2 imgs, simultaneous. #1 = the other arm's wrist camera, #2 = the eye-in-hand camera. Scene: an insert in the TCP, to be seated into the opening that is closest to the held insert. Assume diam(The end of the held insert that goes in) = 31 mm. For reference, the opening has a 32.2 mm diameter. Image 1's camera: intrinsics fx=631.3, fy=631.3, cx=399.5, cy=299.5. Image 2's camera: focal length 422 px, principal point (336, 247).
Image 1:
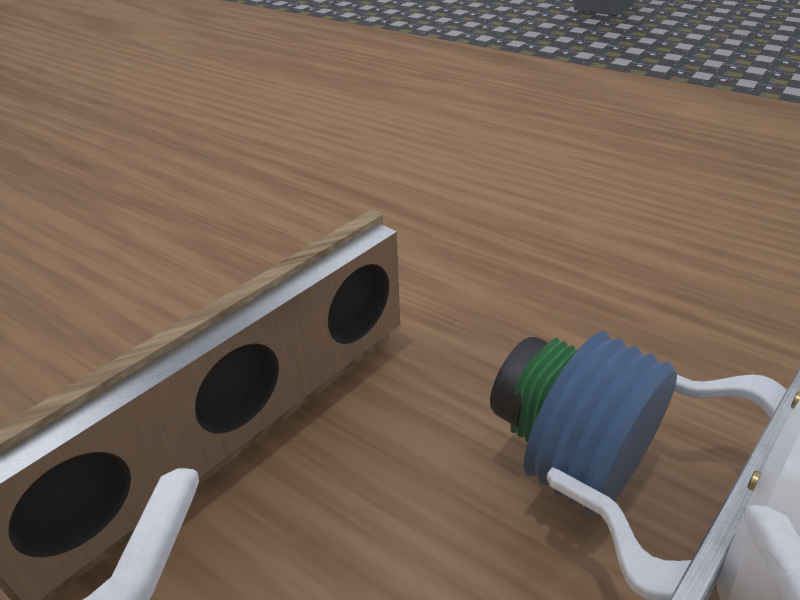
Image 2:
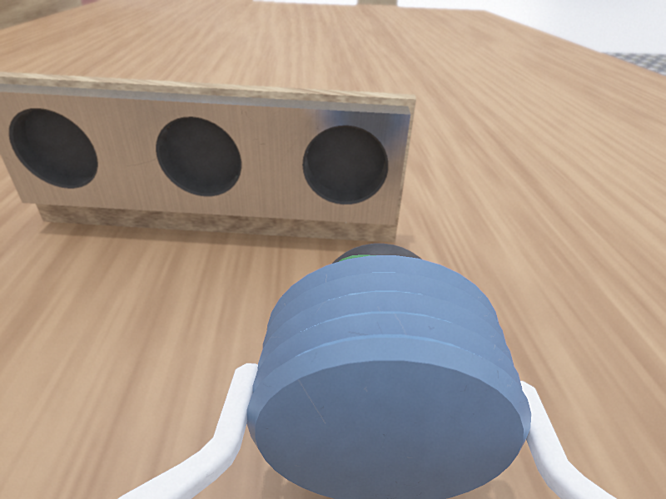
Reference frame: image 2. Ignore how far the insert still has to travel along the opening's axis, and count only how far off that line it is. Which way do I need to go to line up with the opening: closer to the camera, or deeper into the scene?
Closer to the camera.

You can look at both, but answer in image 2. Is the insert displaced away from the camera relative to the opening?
Yes

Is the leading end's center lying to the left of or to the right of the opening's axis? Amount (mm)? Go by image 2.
11 mm right

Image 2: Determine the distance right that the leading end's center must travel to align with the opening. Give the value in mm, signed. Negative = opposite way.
-11
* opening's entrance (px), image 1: (359, 304)
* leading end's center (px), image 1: (514, 374)
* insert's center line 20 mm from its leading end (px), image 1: (564, 402)
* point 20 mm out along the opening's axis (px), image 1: (398, 326)
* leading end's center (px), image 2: (377, 286)
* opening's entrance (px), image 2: (345, 167)
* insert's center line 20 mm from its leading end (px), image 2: (380, 341)
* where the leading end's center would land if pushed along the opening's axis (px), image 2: (372, 180)
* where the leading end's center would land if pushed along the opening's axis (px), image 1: (380, 300)

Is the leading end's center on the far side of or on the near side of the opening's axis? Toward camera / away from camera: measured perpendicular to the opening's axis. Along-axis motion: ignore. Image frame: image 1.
far side

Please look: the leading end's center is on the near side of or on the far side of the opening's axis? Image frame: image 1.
far side
